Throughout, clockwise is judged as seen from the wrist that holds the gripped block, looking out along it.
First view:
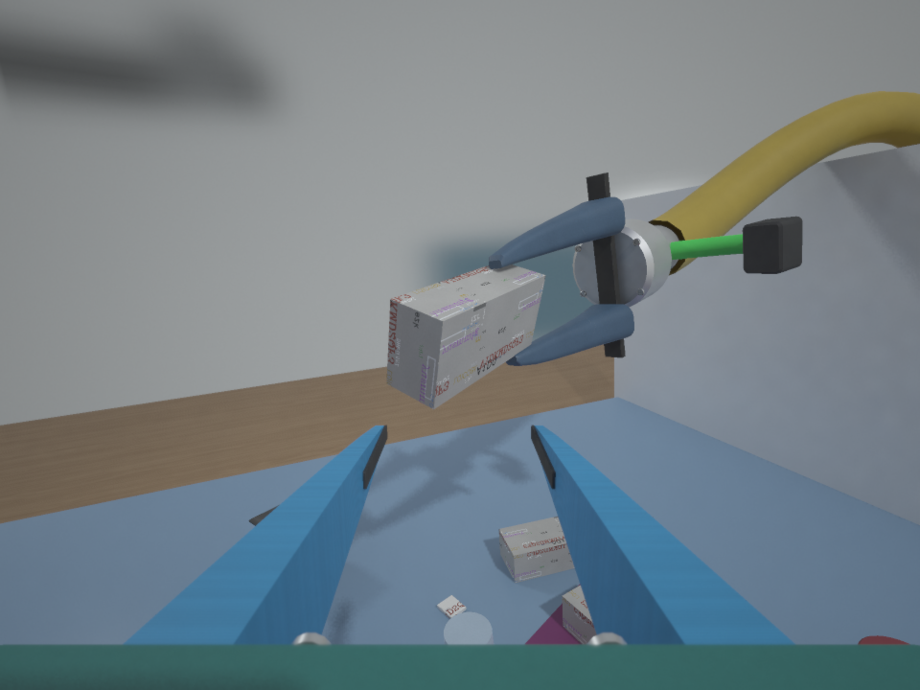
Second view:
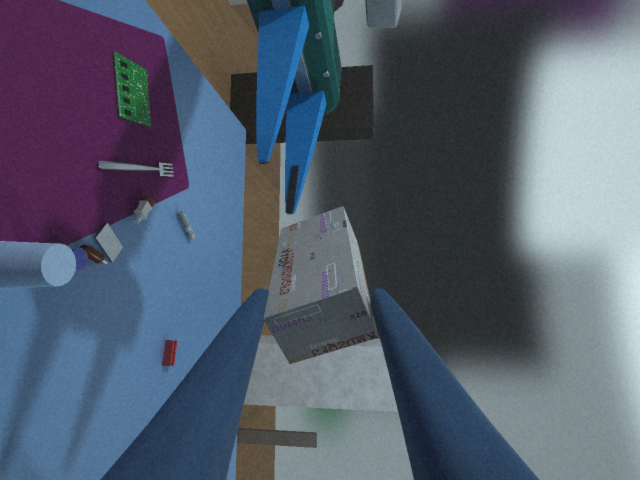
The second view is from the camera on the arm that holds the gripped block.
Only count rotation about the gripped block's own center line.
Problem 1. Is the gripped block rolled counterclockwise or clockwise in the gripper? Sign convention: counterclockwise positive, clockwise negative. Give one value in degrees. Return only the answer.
21
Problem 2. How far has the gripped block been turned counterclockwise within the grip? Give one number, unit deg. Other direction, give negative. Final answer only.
21
